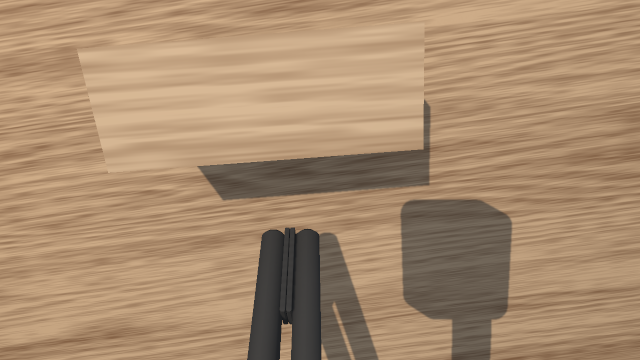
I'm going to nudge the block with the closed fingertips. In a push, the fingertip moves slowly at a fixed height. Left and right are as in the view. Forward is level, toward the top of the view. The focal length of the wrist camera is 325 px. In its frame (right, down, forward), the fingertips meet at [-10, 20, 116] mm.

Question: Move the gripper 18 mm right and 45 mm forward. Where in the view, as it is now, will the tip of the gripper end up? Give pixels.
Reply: [345, 108]

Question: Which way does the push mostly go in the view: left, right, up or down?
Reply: up

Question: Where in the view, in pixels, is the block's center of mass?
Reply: [270, 98]

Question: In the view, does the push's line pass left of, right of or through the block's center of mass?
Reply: Right of it

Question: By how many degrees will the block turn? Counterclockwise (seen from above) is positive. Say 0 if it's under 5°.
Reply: 20
